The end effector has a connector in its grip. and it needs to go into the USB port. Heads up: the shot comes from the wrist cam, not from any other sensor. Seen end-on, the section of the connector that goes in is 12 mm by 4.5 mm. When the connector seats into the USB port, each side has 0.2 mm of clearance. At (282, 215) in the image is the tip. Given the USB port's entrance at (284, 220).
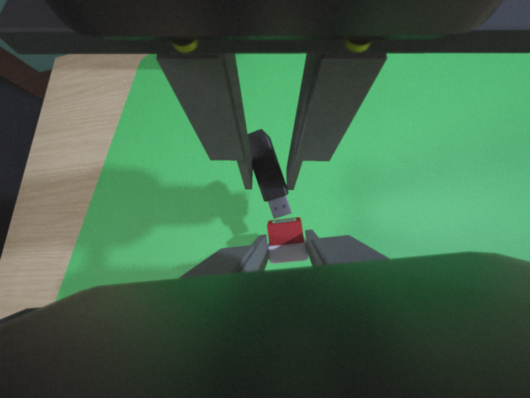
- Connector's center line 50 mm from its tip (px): (256, 138)
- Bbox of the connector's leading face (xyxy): [273, 211, 292, 219]
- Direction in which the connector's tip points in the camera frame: [0.33, 0.94, 0.11]
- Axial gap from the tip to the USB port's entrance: 3 mm
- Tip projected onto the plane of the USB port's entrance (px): (283, 220)
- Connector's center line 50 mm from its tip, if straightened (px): (272, 134)
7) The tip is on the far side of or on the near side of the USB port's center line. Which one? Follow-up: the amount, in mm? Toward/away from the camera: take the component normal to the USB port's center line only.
Unclear from this view: probably between 7 mm to the near side and 5 mm to the far side. A closer look or another angle would help.
